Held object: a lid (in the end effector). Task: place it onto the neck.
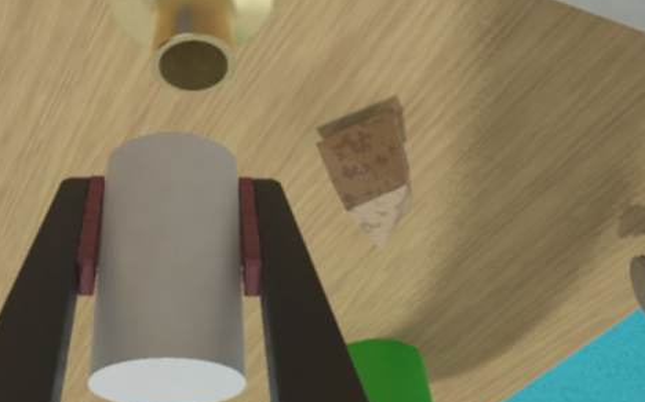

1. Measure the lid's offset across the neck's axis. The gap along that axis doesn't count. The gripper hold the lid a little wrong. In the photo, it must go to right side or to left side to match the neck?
Right side
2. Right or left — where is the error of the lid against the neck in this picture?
Left
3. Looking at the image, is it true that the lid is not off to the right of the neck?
Yes
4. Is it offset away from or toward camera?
Toward
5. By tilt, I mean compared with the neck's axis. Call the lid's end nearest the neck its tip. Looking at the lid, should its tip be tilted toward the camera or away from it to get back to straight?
away
